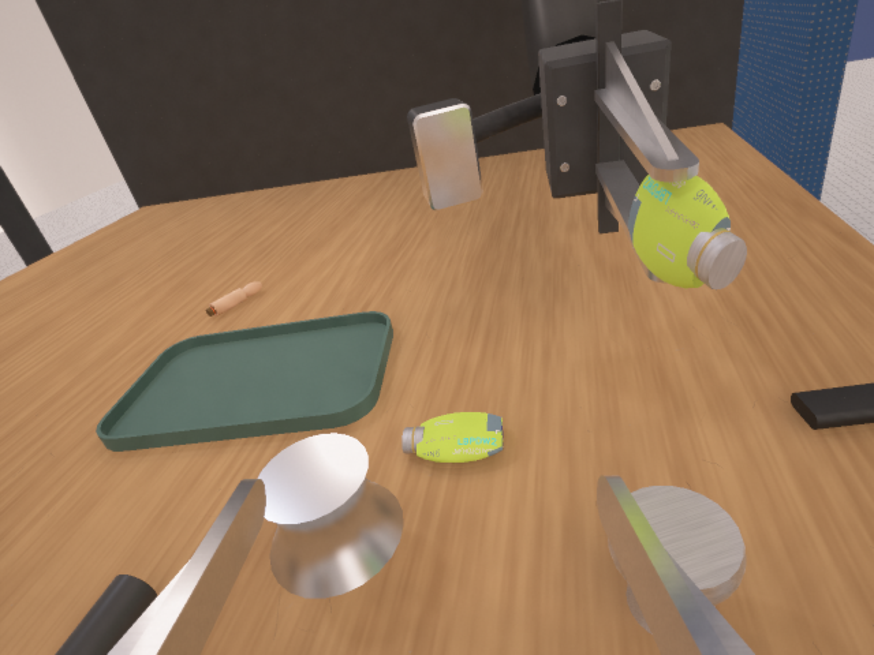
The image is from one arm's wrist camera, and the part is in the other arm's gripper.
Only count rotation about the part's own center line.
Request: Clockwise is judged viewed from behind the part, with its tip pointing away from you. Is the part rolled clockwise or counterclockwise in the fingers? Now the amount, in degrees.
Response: 17 degrees counterclockwise
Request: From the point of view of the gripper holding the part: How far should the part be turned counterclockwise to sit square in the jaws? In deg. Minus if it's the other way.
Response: -17
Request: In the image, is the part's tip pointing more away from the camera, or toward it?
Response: toward
